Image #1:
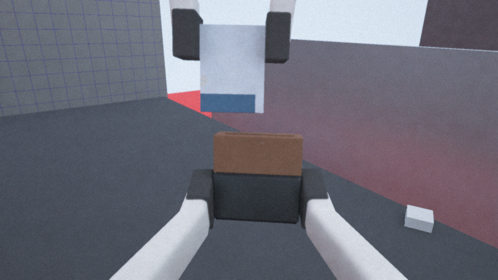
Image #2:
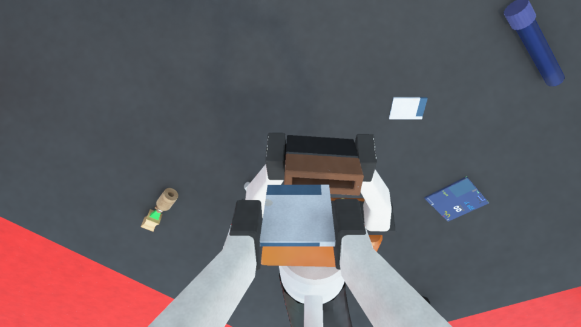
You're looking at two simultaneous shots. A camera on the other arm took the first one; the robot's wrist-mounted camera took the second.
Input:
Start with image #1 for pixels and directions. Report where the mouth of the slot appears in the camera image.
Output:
x=258, y=134

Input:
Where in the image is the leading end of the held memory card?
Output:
x=232, y=112

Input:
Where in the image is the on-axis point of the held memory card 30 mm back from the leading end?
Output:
x=232, y=30

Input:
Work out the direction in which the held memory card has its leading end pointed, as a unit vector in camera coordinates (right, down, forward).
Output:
[-0.02, 0.99, 0.16]

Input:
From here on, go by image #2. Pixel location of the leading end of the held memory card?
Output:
x=298, y=186

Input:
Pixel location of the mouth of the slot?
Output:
x=323, y=183

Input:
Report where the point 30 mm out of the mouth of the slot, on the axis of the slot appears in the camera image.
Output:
x=328, y=233

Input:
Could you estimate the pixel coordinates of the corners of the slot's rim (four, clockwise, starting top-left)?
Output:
x=292, y=177, x=355, y=181, x=353, y=189, x=291, y=185

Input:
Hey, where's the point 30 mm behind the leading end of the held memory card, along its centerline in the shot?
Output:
x=297, y=240

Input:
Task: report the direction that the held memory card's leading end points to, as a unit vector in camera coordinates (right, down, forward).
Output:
[0.01, -0.53, 0.85]

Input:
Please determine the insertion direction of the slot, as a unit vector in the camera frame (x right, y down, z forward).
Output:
[0.00, -0.54, 0.84]

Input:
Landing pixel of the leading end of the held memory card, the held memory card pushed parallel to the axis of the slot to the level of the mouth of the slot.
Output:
x=298, y=175

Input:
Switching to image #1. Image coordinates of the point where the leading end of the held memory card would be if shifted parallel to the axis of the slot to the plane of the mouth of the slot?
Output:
x=231, y=132

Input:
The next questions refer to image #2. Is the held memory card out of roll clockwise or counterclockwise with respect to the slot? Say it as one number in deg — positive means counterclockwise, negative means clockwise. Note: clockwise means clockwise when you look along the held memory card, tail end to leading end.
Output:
5

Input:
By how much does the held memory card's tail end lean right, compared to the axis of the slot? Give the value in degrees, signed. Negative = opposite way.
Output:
0

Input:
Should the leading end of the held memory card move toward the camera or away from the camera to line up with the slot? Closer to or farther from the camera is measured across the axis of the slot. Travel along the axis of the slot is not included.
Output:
Away

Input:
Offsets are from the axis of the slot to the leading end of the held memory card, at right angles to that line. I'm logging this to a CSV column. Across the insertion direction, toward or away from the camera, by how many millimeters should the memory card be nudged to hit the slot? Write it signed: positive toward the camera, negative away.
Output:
-4.6

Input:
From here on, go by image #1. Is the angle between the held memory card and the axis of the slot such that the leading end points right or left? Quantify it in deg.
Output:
0 deg
